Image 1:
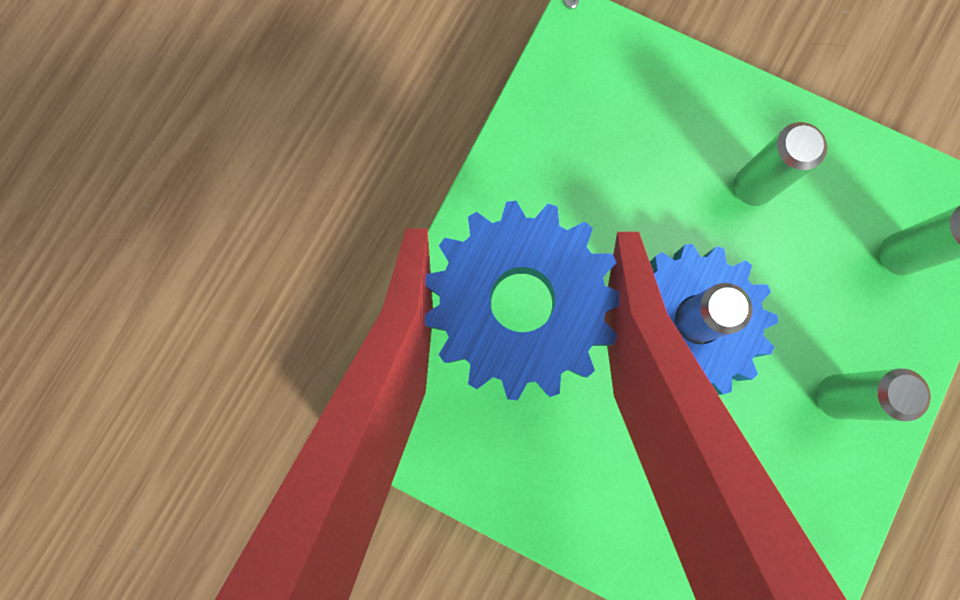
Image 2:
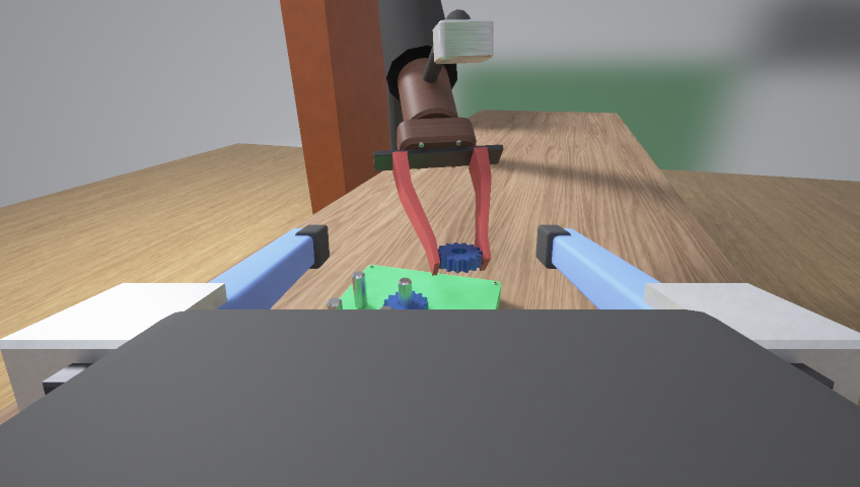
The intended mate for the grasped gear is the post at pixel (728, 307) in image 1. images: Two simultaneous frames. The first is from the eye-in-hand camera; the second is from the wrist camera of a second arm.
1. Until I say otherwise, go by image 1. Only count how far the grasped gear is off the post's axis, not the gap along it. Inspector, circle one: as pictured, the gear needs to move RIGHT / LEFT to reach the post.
Right

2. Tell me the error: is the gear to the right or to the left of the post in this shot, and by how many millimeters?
To the left, 44.3 millimeters

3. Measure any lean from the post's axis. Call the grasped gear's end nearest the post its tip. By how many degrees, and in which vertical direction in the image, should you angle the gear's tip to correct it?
3° down

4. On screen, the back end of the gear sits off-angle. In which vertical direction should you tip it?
Up
